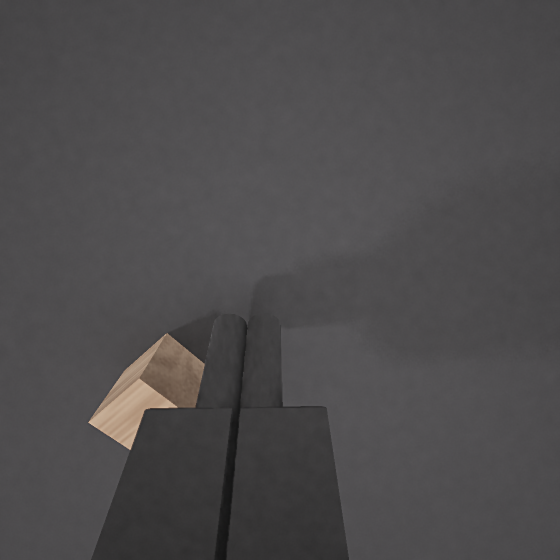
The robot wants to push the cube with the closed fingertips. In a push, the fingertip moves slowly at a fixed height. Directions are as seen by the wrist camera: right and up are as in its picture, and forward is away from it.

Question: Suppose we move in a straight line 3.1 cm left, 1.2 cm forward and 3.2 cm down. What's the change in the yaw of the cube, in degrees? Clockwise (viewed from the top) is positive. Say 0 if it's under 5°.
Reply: 43

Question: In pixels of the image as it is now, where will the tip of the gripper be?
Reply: (177, 403)
